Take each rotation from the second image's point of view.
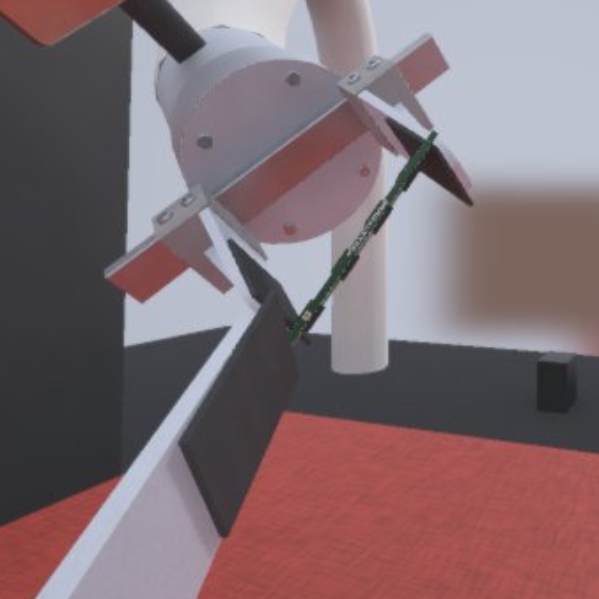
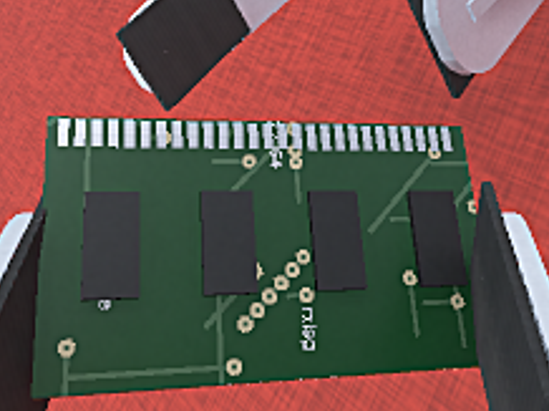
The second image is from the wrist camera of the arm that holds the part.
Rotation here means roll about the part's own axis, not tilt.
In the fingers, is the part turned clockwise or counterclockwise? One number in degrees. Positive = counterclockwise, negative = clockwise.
-16

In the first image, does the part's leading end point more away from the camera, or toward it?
toward

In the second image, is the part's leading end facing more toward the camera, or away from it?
away
